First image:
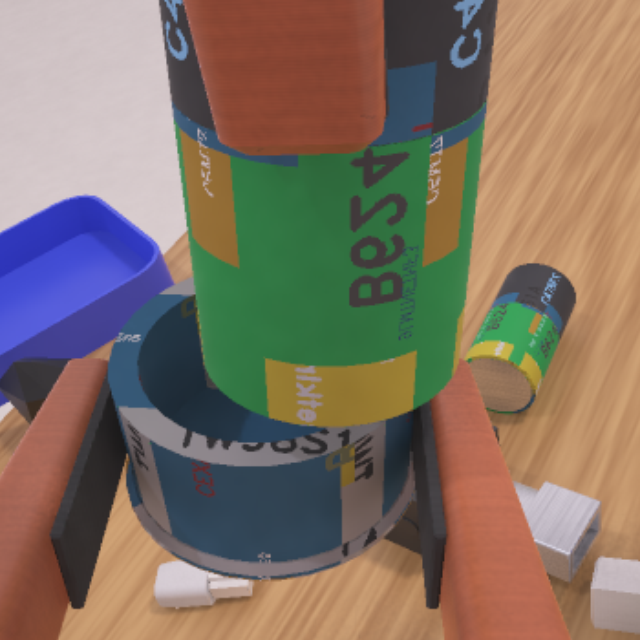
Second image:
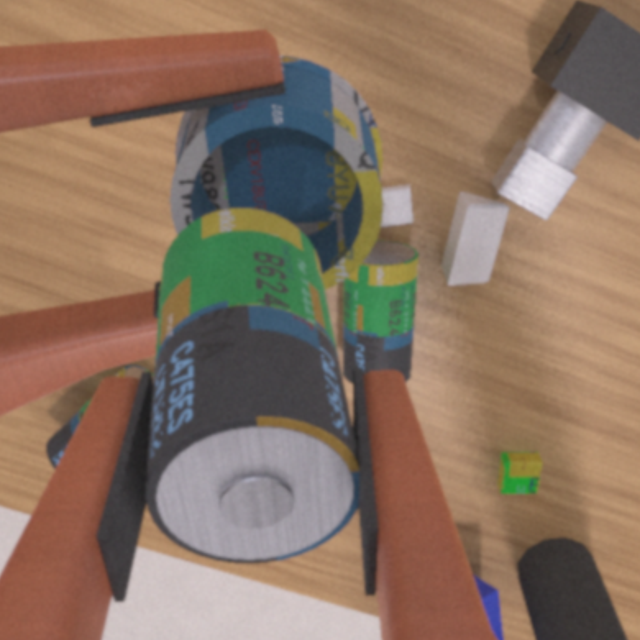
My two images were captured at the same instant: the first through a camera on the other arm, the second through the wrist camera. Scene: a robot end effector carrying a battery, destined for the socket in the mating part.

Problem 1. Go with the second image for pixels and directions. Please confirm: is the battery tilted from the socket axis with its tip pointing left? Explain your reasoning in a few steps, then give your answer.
Tip at (241,279)
50 mm back along its center line: (253,447)
If it were straight, that would be at (224,449)
The difference has a component of 28.1 px right
At about 6.21 px/mm, that's 28.1 / 6.21 = 4.5 mm
Its rear end leans asin(4.5 / 50) = 5° that way, so its tip points left
=> Yes

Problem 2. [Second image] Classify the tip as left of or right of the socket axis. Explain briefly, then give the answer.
Tip at (241,279), socket at (277,211)
Gap along the axis ≈ 8.6 mm
Pushed straight in, it lands at (244,257)
Its miss has a component of 29.5 px left
Scale that way ≈ 4.75 px/mm
Offset = 29.5 / 4.75 = 6.2 mm
=> Left

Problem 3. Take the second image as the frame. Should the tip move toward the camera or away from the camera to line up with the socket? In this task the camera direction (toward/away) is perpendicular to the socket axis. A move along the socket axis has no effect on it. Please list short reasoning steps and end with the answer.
The second image: tip at (241,279), socket at (277,211)
The first image: tip at (331,346), socket at (263,351)
Let g be the gap along the axis, d the offset away from the second image's camera, and s the offset to the right in the second image
s ≈ -6.2 mm
In the second image it looks 14.2 mm out along the axis: 0.47 g + 0.88 d + 0.03 s = 14.2
In the first image it looks 0.0 mm out along the axis: 0.76 g - 0.23 d + 0.61 s = 0.0
Solving: g = 8.5 mm, d = 11.8 mm
=> Toward

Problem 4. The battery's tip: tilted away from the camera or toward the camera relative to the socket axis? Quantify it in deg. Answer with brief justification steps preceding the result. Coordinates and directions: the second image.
If it were straight, the battery would be seen about 33° from end-on
It's seen about 33° from end-on
Its rear end leans 33 - 33 = 0°
=> 0 degrees

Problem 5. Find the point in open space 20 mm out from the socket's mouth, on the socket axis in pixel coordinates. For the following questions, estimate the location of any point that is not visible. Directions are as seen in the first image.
(252,232)

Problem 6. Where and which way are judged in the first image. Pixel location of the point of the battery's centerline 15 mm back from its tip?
(330,242)

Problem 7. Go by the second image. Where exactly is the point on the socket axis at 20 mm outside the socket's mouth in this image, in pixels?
(274,263)

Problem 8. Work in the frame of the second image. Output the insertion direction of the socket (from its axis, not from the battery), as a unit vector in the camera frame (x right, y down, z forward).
[-0.02, -0.68, 0.73]

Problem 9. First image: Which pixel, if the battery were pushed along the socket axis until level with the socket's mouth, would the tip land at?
(332,394)

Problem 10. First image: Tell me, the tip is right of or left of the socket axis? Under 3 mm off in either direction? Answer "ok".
Right
